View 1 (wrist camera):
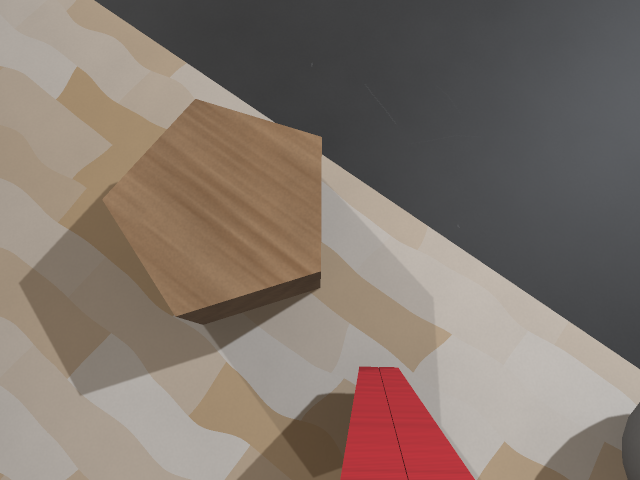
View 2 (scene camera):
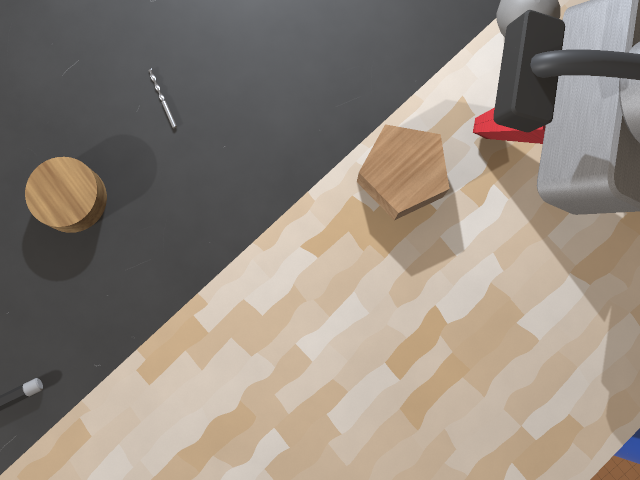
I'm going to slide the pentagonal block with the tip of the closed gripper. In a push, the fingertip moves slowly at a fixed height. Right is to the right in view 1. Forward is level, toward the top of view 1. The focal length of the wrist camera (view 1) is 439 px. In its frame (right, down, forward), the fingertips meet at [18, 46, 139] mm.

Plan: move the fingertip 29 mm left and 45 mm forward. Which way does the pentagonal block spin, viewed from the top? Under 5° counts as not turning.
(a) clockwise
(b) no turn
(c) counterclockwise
c

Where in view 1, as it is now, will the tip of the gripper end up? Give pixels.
[287, 246]

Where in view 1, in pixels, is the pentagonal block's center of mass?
[233, 216]
